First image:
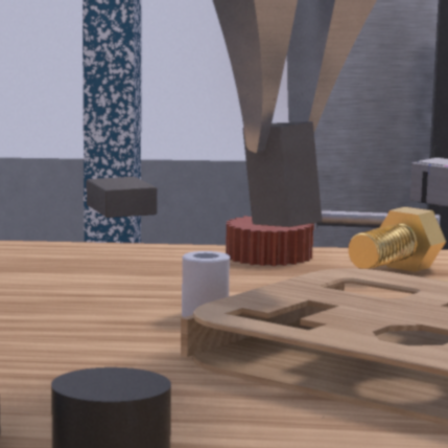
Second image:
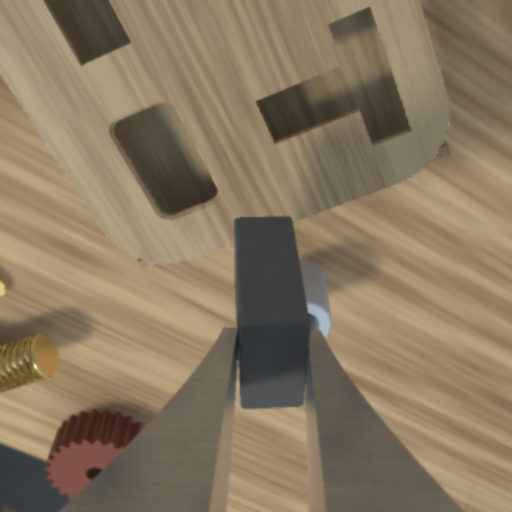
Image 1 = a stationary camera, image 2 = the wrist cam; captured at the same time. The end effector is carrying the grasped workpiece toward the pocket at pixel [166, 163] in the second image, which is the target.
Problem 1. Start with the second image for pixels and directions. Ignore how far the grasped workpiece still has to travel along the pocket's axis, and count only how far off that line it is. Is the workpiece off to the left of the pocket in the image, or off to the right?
It's off to the right.

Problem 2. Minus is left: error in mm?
28.7 mm

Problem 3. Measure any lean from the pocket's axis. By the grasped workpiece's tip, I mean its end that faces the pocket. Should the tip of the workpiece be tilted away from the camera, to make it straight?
Yes

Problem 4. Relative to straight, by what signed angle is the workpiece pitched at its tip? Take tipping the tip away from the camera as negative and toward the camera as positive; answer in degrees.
+7°

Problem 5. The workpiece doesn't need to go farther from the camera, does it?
No, it doesn't.

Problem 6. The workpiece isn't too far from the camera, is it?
Yes, it is.

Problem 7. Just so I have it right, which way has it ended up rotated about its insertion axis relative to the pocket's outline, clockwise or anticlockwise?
Clockwise

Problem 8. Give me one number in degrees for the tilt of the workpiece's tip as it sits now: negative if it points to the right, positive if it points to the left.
+5°

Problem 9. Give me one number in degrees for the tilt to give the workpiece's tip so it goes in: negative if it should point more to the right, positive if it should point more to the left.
-5°

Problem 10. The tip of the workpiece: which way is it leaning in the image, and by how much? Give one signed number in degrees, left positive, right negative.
5°
